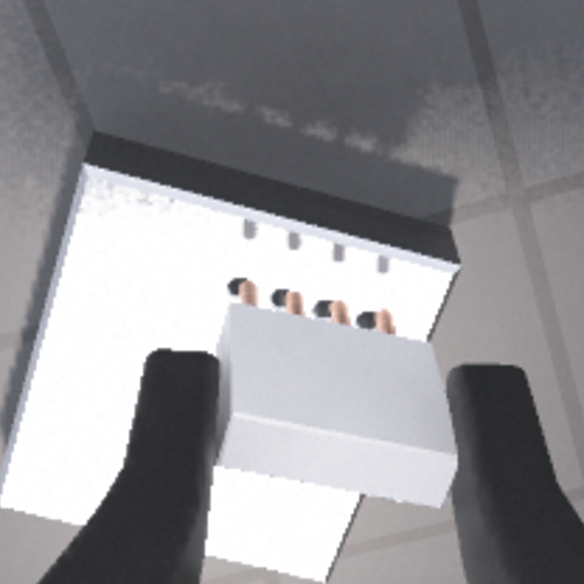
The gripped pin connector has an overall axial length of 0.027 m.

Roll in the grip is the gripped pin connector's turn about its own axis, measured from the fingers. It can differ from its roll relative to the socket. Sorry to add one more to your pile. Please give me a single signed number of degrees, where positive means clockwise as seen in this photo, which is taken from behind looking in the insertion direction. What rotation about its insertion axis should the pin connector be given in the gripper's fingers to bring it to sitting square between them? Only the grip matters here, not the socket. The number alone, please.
-13
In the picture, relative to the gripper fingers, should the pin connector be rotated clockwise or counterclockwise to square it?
It should be rotated counterclockwise.
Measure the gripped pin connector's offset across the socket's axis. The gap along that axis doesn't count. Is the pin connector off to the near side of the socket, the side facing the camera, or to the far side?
near
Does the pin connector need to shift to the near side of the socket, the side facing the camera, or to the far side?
far
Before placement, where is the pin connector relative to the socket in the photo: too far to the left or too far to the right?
It's too far to the right.
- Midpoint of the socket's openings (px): (304,305)
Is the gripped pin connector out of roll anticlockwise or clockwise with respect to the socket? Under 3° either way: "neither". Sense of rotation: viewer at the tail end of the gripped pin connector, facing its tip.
neither
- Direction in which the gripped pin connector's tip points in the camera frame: [-0.03, -0.43, 0.90]
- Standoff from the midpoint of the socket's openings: 4.9 mm
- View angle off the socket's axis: 31°
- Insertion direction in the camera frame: [0.00, -0.42, 0.91]
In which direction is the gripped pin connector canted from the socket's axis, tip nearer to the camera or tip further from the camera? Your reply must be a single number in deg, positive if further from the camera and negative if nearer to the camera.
-1
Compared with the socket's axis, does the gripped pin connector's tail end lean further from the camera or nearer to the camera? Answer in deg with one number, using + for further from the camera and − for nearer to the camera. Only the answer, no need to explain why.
1
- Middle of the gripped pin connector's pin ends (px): (316,302)
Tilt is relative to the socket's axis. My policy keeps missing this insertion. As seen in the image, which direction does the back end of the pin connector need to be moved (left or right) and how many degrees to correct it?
Left, 2 degrees
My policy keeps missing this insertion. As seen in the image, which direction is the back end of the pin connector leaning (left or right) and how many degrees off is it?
Right, 2 degrees
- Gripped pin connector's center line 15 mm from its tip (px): (328,383)
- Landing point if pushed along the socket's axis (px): (314,280)
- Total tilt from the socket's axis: 2°
